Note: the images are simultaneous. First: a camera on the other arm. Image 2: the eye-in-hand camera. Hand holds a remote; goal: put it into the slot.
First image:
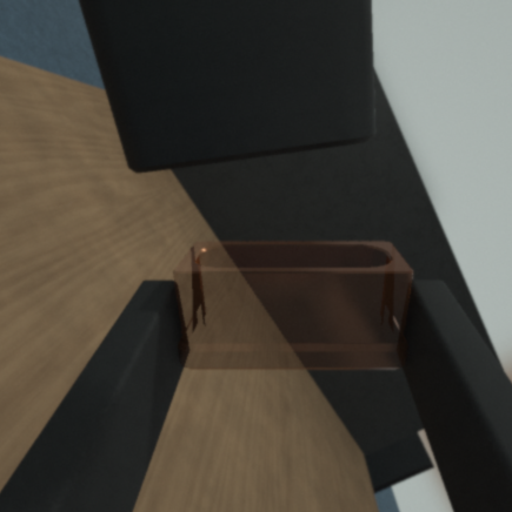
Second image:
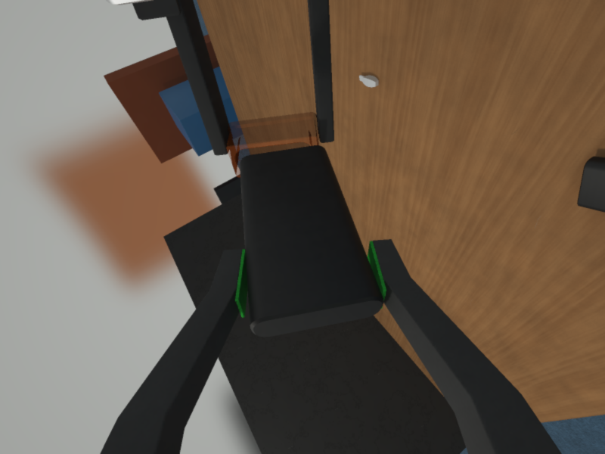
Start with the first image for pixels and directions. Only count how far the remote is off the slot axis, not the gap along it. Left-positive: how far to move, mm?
-8 mm

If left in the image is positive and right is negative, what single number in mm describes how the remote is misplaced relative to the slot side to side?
+8 mm

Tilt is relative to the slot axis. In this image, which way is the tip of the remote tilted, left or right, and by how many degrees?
Right, 7 degrees

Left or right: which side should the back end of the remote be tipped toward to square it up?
Right

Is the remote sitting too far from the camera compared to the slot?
No
